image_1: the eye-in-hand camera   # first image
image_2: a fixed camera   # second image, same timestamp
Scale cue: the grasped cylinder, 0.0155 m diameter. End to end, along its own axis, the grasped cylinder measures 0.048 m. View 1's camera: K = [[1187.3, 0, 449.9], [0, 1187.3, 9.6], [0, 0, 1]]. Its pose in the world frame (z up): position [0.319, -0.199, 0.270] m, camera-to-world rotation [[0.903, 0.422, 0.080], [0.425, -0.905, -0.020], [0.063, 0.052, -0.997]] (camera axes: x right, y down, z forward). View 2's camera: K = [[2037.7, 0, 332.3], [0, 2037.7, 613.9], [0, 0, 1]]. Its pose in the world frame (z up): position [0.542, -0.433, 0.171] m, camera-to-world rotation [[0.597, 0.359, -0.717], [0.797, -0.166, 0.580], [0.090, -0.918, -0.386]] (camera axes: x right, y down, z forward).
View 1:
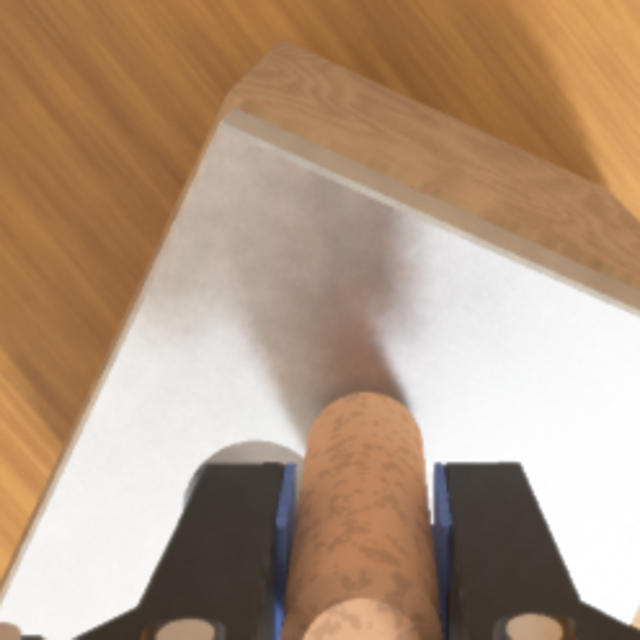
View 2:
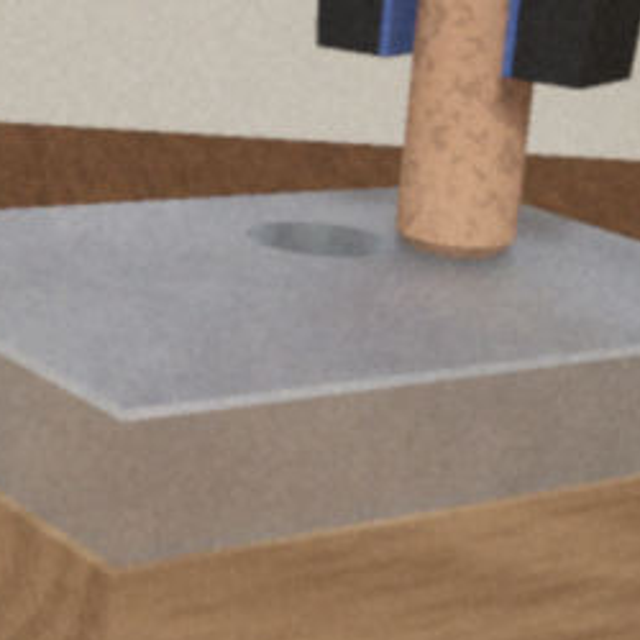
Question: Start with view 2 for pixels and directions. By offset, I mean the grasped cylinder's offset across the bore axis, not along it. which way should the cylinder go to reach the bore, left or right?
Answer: left
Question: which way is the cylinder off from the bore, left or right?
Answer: right
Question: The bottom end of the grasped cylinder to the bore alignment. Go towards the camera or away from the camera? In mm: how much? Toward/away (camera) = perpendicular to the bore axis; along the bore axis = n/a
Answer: 1.7 mm towards
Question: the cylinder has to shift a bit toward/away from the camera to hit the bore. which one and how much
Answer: toward, 1.7 mm
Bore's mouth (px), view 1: [254, 511]
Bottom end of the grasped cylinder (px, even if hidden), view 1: [365, 443]
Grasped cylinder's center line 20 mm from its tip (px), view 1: [363, 515]
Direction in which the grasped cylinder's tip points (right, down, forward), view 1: [-0.06, -0.05, 1.00]
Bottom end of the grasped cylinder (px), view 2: [453, 248]
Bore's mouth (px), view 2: [321, 239]
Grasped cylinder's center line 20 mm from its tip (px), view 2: [471, 90]
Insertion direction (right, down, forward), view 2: [-0.09, 0.92, 0.39]
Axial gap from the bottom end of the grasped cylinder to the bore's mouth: 0.1 mm
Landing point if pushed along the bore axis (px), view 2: [453, 249]
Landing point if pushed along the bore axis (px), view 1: [365, 443]
